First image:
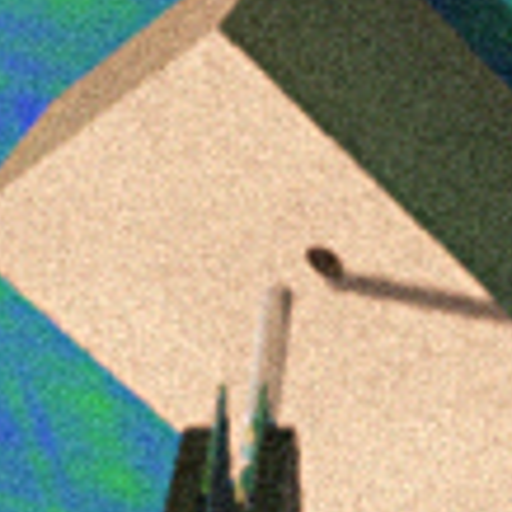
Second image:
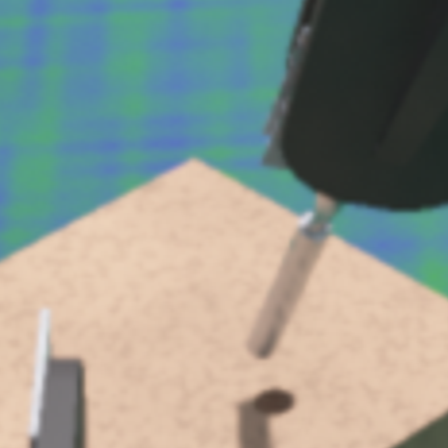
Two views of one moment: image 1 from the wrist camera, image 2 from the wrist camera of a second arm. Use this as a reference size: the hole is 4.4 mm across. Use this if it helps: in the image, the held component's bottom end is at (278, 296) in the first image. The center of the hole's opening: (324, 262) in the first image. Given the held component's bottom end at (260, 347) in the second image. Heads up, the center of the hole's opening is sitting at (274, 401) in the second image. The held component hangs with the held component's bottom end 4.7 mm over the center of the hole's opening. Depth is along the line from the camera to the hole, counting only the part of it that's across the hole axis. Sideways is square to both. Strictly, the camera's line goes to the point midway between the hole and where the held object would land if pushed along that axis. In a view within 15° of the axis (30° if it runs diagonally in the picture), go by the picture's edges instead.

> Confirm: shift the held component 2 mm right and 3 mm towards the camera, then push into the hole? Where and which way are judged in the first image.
No. Swing the held component's back end 12.4 degrees left and 25.1 degrees away from the camera, pivoting on its leading end. Then make that move, and slide it straight in.

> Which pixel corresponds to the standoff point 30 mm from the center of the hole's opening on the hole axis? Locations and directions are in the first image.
(186, 481)

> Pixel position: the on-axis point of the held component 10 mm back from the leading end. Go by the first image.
(271, 349)

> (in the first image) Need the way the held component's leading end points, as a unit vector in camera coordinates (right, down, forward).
[-0.01, -0.55, 0.83]

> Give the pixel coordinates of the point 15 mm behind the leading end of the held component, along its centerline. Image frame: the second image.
(294, 272)

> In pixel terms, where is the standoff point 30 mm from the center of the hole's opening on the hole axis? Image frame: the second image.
(262, 152)

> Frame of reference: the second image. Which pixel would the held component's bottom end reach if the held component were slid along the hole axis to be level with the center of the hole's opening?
(262, 384)

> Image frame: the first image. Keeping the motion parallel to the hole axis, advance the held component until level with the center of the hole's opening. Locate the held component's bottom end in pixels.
(299, 264)

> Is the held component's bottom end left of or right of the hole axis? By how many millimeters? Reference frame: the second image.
Left, 1 mm

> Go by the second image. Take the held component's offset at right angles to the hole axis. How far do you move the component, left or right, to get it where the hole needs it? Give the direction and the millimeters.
1 mm right
